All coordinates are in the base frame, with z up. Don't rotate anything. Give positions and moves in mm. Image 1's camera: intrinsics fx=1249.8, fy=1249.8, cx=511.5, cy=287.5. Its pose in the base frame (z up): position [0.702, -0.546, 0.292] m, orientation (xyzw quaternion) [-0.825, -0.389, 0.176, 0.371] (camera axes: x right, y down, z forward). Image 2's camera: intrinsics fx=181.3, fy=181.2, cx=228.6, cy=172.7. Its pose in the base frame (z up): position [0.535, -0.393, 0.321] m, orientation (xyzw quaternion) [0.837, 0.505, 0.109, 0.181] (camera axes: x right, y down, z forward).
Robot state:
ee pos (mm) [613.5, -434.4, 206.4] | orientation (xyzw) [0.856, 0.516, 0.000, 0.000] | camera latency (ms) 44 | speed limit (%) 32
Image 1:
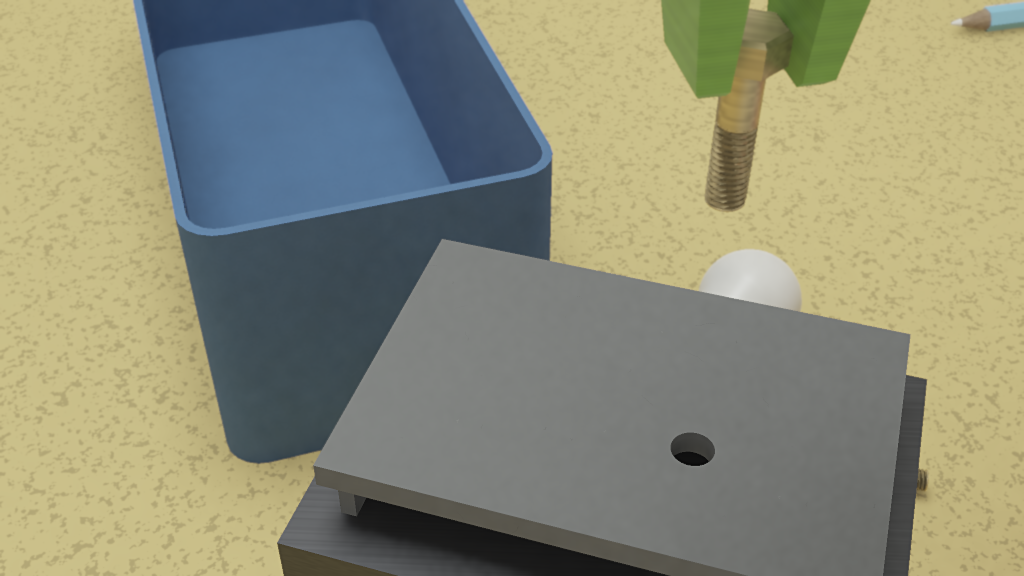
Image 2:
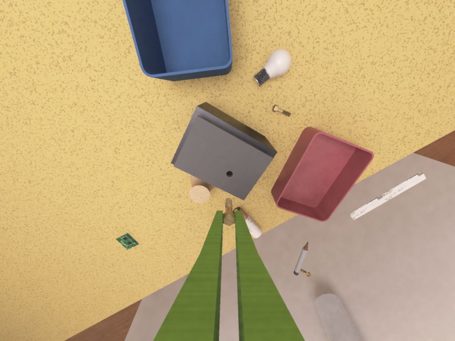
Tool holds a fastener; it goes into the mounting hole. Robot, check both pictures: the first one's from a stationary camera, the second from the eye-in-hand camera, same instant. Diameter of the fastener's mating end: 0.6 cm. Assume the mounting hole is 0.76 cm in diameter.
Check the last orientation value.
[0.856, 0.516, 0.000, 0.000]

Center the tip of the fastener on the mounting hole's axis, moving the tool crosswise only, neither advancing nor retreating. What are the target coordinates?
[613.1, -433.2, 206.4]

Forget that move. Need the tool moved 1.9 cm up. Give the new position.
[613.5, -434.4, 225.4]
